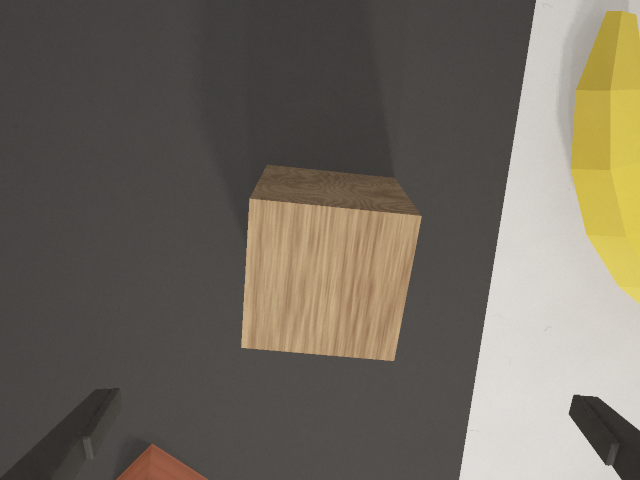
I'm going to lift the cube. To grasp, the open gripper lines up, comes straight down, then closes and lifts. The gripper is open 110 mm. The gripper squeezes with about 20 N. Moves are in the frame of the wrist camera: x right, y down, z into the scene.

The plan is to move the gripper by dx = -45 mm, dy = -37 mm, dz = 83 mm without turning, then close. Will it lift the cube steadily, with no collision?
No

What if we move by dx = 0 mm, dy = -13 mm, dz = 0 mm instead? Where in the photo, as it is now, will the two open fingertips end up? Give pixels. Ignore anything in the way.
[122, 344] and [569, 351]

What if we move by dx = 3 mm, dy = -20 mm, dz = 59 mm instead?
[196, 290] and [491, 295]

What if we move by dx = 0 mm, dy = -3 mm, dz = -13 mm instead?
[95, 404] and [603, 411]

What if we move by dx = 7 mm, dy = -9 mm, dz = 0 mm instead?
[152, 361] and [599, 368]
